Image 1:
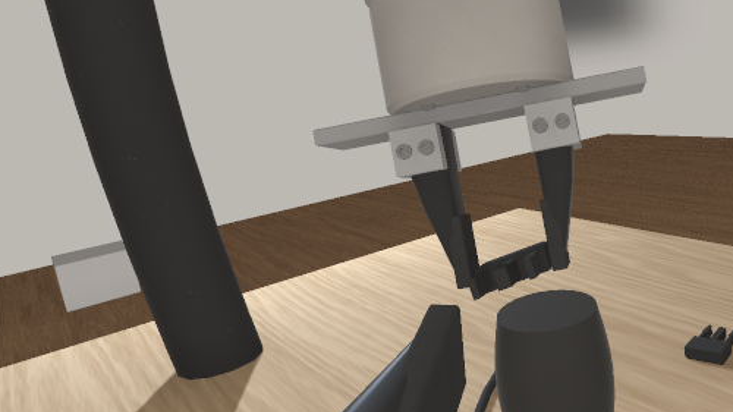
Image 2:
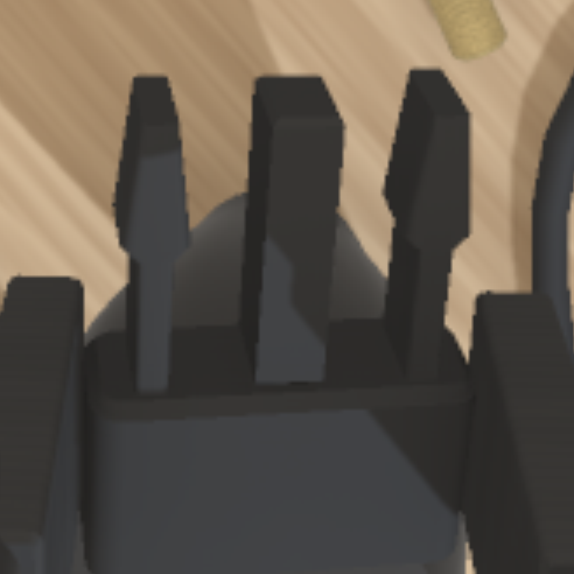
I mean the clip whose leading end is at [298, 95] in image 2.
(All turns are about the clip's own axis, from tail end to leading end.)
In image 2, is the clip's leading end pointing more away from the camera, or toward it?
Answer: Toward
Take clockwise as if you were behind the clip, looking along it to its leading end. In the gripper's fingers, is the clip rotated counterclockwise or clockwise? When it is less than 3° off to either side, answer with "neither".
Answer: Clockwise
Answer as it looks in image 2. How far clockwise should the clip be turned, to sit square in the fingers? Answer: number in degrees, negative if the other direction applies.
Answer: +9
